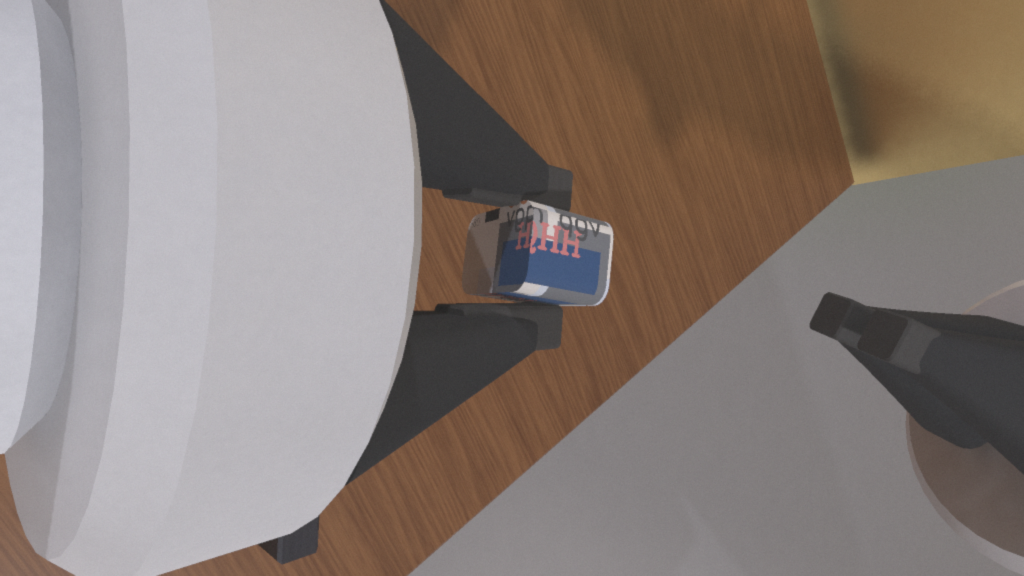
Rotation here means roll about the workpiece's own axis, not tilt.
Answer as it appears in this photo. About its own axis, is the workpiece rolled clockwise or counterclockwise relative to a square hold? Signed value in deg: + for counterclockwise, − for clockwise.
6.4
